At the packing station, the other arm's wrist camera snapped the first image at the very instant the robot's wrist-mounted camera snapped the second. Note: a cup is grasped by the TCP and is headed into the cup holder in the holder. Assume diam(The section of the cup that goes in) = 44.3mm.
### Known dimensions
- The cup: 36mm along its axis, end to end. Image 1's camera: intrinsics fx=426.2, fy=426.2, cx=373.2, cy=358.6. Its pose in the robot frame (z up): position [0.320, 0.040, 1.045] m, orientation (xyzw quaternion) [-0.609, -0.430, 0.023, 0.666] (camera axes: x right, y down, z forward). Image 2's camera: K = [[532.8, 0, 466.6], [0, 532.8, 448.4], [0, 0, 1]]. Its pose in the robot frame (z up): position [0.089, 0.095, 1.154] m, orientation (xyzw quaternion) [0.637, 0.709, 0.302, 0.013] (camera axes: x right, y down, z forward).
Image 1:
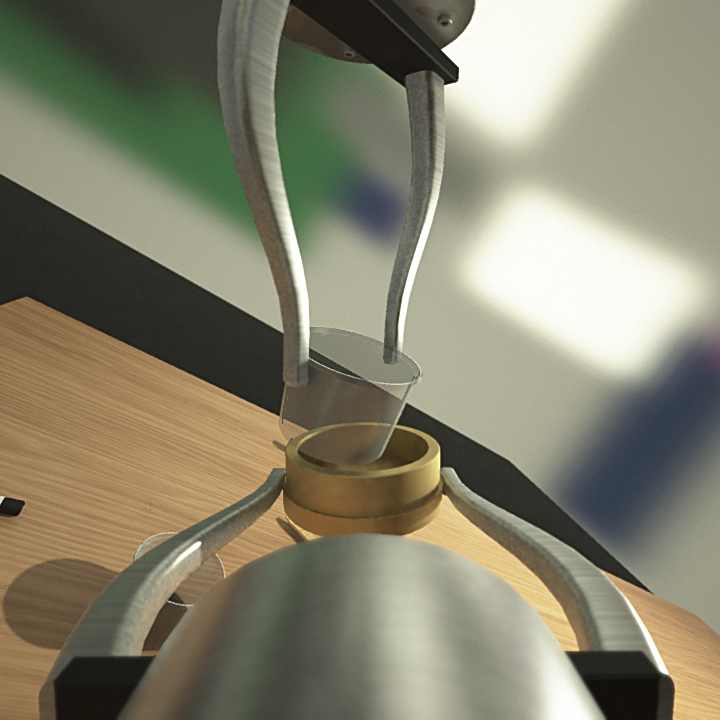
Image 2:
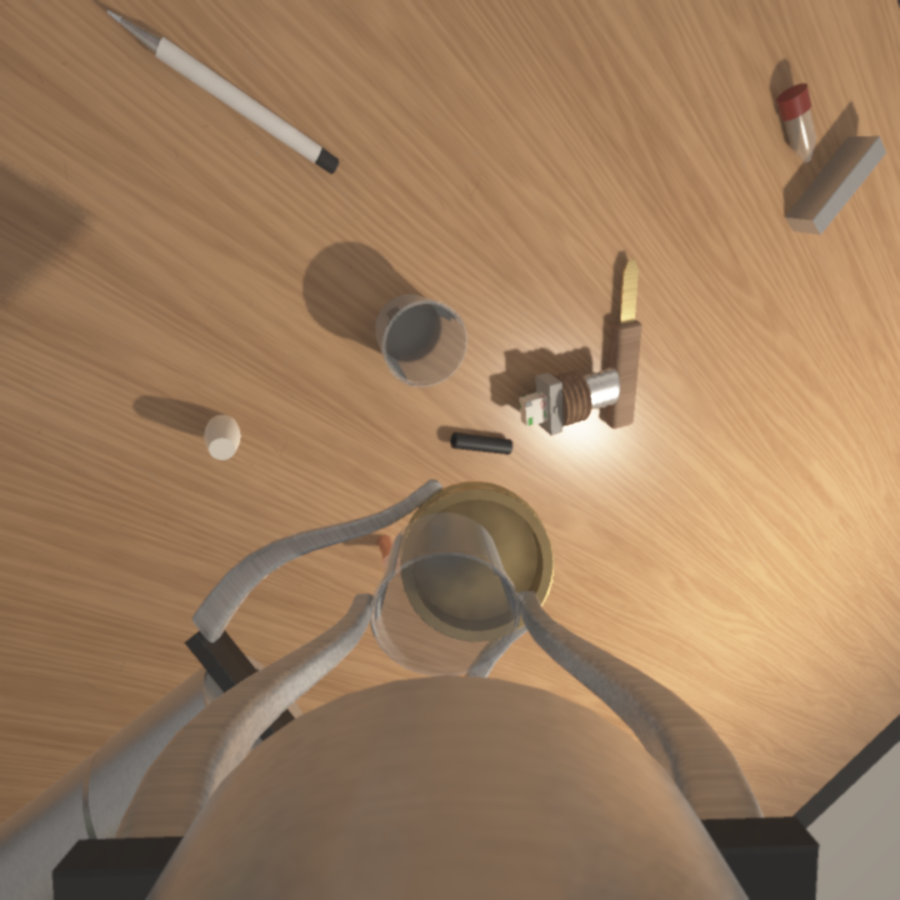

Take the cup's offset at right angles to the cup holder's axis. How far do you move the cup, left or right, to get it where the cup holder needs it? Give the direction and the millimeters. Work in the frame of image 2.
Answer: 14.6 mm right
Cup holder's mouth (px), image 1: (362, 444)
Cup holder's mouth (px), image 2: (477, 565)
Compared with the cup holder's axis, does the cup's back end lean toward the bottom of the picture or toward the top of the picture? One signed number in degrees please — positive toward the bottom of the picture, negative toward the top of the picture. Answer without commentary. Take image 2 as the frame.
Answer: +20
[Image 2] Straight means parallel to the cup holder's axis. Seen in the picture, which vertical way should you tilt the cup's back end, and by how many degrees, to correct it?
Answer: Up, 20°
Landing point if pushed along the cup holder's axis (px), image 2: (443, 555)
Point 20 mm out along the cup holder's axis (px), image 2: (480, 577)
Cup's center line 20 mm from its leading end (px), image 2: (444, 589)
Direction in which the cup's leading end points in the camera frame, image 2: [-0.06, -0.36, 0.93]
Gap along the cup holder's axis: 8.9 mm
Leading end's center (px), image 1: (332, 431)
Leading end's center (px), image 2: (443, 560)
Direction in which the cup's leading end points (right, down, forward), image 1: [-0.29, 0.90, 0.32]
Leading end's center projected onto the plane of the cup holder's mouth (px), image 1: (333, 452)
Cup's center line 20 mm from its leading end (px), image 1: (346, 388)
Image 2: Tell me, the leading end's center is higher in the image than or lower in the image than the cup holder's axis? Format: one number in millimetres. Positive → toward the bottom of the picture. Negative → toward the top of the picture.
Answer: -4.3
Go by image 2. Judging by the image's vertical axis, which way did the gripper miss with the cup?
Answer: Up
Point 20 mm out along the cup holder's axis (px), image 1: (362, 399)
